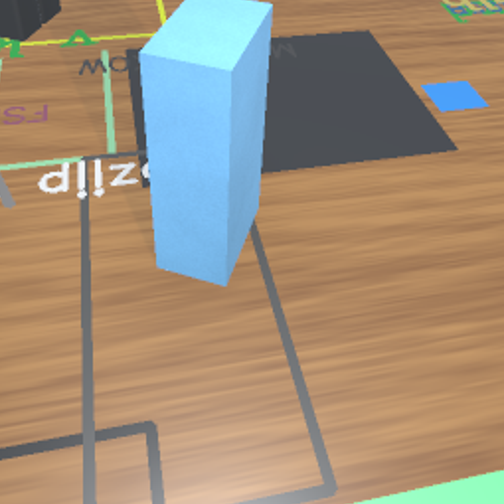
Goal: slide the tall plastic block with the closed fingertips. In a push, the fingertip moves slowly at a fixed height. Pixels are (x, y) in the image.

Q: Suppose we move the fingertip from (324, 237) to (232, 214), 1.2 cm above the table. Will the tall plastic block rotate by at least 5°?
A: No.
